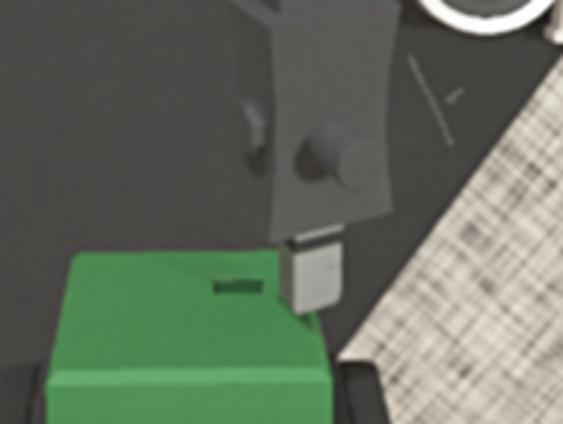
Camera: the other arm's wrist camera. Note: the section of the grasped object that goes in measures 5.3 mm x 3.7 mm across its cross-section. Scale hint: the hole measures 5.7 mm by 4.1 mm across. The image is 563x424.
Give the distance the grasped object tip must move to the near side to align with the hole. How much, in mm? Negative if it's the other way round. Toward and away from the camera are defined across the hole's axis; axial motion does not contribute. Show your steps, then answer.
Tip at (308, 301), hole at (239, 284)
Gap along the axis ≈ 1.4 mm
Pushed straight in, it lands at (308, 313)
Its miss has a component of 28.2 px to the near side
Scale that way ≈ 3.85 px/mm
Offset = 28.2 / 3.85 = 7.3 mm
So: -7.3
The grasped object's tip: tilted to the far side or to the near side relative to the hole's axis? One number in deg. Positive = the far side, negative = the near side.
9
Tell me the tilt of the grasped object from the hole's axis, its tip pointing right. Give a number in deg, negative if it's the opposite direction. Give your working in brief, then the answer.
Tip at (308, 301)
30 mm back along its center line: (312, 35)
If it were straight, that would be at (311, 21)
The difference has a component of 0.1 px left
At about 10.19 px/mm, that's 0.1 / 10.19 = 0.0 mm
Its tail end leans asin(0.0 / 30) = 0° that way
So: 0
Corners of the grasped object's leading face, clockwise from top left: (282, 298), (320, 288), (334, 303), (297, 314)
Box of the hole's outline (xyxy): [213, 276, 266, 292]
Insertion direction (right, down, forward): [0.01, 0.98, 0.21]
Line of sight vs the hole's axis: 67 deg
